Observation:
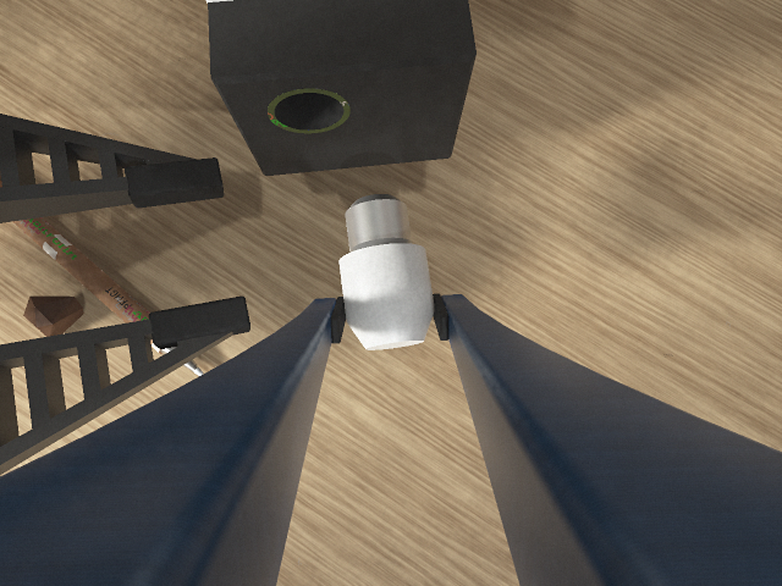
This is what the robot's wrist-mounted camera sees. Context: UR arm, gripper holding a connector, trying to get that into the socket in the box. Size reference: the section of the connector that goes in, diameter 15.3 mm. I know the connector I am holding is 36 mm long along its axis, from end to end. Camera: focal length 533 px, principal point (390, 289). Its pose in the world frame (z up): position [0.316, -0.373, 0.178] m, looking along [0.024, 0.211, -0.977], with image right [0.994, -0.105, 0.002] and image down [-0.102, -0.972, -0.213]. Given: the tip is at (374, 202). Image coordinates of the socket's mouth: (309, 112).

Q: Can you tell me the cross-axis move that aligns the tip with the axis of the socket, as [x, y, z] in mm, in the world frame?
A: [-13.0, 0.0, 11.8]

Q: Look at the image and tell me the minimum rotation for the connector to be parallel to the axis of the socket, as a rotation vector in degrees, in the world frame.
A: [-1, 0, -2]

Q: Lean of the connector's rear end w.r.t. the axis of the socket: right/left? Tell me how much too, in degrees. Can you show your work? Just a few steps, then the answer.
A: Tip at (374, 202)
30 mm back along its center line: (391, 322)
If it were straight, that would be at (387, 322)
The difference has a component of 4.4 px right
At about 4.25 px/mm, that's 4.4 / 4.25 = 1.0 mm
Its rear end leans asin(1.0 / 30) = 2° that way, so its tip points left
Final answer: 2° right

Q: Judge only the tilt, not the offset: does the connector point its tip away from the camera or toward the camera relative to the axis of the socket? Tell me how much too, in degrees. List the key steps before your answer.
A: If it were straight, the connector would be seen about 68° from end-on
It's seen about 69° from end-on
Its rear end leans 69 - 68 = 1° away from the camera, so its tip points toward the camera
Final answer: 1° toward

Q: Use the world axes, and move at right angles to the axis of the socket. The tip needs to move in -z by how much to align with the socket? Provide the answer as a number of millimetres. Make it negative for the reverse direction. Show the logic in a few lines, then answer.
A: Move right ≈ -13.5 mm, along [1.00, 0.00, -0.04]
Move away from the camera ≈ -11.2 mm, along [-0.04, 0.00, -1.00]
z: -13.5 × -0.04 + -11.2 × -1.0 = 11.7 mm
Final answer: -11.7

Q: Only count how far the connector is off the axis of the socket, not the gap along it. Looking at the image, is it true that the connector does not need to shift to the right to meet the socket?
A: Yes

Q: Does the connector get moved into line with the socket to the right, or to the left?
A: left

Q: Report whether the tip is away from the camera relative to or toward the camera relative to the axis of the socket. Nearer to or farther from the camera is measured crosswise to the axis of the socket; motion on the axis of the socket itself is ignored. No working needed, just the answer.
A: Away

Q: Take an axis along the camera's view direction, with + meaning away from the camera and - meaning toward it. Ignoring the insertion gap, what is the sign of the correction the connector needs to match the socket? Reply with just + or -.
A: -

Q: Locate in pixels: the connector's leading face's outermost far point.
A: (374, 210)

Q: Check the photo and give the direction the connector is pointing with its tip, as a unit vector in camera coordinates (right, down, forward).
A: [-0.14, -0.97, 0.20]

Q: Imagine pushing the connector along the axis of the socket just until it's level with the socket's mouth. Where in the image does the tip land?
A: (367, 132)

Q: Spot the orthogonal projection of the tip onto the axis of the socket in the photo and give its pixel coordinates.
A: (315, 188)
